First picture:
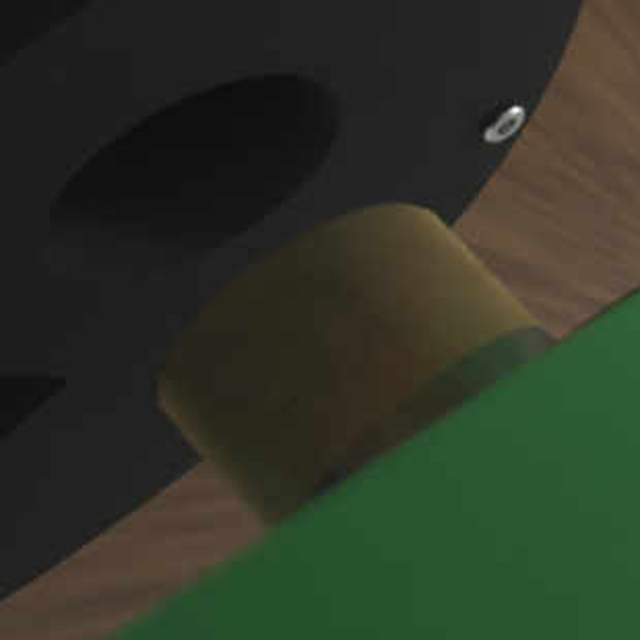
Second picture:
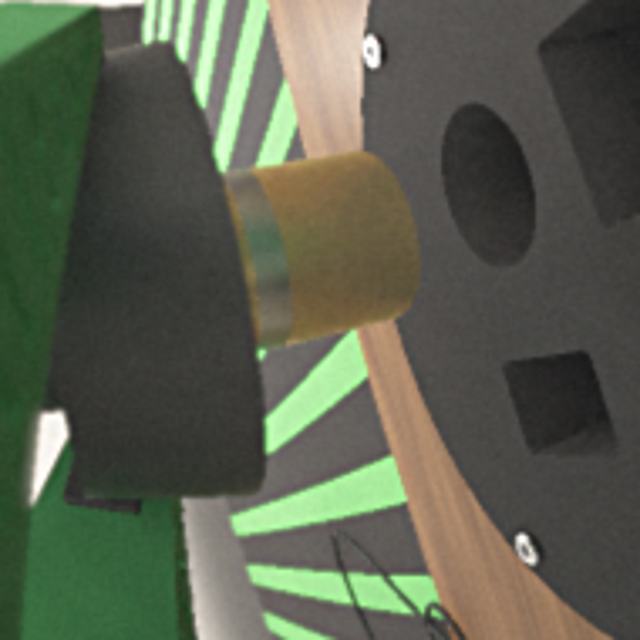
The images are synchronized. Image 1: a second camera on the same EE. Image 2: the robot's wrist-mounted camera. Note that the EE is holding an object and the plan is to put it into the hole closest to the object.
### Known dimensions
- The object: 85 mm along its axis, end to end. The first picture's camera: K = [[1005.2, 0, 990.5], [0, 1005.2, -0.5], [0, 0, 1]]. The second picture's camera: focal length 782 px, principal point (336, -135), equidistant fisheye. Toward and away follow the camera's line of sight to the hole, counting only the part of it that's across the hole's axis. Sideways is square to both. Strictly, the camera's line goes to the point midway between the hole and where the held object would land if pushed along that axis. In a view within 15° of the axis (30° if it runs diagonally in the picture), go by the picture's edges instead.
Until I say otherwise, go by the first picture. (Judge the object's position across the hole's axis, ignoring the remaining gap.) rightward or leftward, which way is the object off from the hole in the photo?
leftward
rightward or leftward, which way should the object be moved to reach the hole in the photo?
rightward
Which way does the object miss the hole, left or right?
left
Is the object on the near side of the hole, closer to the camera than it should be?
Yes
